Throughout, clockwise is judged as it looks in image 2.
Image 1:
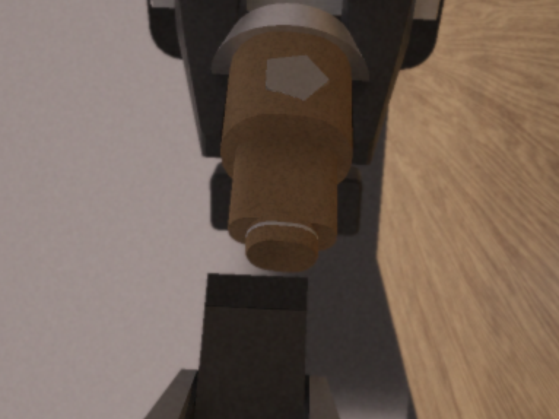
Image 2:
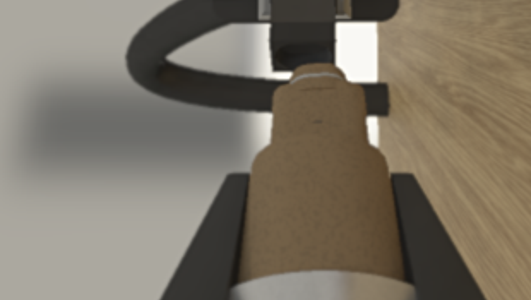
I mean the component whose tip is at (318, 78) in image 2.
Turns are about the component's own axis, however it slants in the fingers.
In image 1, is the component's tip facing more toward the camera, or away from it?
toward
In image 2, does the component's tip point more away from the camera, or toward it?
away
